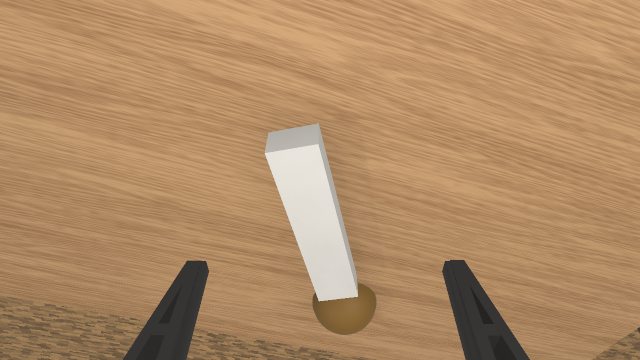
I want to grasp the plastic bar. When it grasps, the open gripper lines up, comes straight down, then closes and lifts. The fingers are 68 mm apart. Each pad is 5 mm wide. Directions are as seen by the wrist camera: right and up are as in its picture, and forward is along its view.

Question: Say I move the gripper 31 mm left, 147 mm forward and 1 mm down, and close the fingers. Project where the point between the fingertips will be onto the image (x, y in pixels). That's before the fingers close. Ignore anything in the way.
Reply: (273, 220)

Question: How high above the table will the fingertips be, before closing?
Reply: 10 mm

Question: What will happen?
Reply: A finger hits the plastic bar on the way in.

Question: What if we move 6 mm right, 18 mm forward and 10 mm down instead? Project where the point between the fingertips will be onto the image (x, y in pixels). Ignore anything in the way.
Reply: (342, 285)

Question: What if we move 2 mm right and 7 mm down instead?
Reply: (332, 291)
